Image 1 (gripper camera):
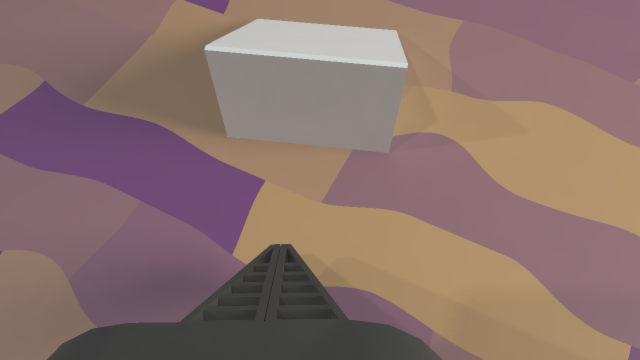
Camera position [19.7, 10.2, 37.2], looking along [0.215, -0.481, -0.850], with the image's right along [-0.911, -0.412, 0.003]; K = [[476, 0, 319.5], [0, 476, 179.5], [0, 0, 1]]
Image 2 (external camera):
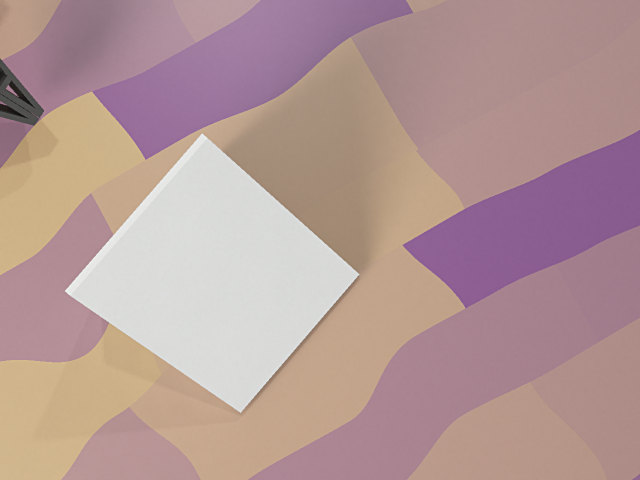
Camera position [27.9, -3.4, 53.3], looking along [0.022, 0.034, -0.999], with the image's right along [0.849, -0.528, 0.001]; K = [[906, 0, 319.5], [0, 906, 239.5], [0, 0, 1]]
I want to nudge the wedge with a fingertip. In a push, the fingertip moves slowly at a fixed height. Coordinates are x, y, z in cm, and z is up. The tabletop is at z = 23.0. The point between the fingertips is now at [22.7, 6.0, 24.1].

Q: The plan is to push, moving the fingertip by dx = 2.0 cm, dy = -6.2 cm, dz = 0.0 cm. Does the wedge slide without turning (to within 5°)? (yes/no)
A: yes

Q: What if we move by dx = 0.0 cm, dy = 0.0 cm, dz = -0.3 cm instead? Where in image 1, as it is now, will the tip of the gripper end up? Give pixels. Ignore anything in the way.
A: [282, 271]
